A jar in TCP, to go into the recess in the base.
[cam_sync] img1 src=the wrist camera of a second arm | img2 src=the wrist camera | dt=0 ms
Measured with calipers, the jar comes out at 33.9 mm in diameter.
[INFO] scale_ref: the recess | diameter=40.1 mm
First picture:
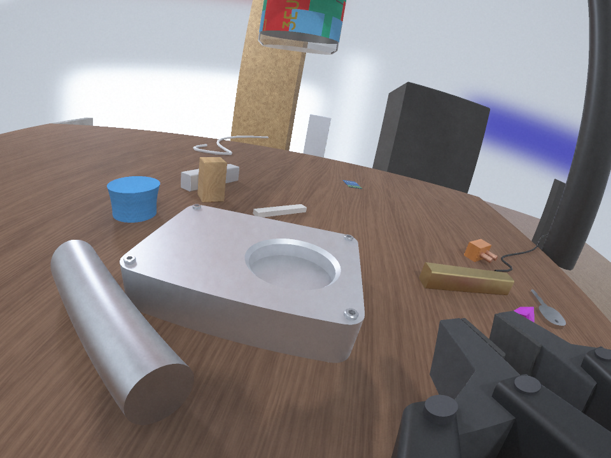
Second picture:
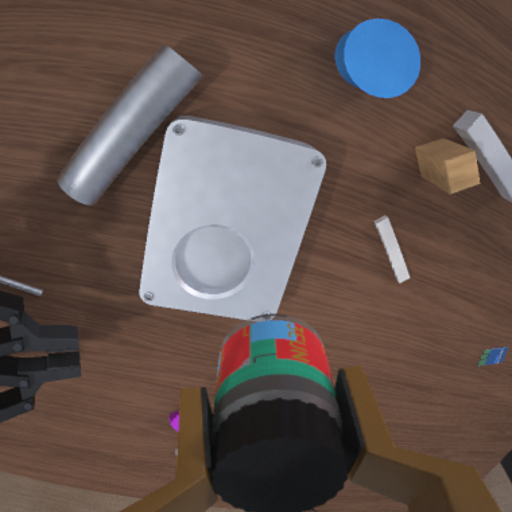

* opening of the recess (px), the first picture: (293, 261)
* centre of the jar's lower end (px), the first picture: (297, 49)
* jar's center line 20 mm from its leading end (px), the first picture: (304, 6)
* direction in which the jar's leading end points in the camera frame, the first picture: [-0.14, 0.85, 0.50]
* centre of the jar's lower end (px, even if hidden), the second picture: (272, 355)
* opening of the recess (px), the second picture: (213, 263)
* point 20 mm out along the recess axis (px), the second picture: (214, 281)
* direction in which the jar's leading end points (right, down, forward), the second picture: [0.03, -0.55, 0.83]
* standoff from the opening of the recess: 91.5 mm
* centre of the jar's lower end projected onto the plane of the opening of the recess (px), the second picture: (244, 242)
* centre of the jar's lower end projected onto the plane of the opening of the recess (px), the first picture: (267, 241)
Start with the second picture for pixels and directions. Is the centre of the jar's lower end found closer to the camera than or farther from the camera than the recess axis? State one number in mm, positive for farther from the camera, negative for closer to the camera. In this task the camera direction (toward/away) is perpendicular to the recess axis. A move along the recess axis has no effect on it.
-9.5
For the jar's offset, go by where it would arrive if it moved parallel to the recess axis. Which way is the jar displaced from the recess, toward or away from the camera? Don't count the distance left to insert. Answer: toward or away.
toward
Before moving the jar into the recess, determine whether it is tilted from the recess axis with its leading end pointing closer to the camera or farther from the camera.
farther
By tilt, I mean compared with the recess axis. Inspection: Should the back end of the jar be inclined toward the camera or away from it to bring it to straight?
The back end should be inclined 3° away from the camera.
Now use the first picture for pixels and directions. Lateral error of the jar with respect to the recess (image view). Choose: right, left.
Left
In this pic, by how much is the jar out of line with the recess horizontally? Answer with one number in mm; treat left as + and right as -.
+13.6 mm
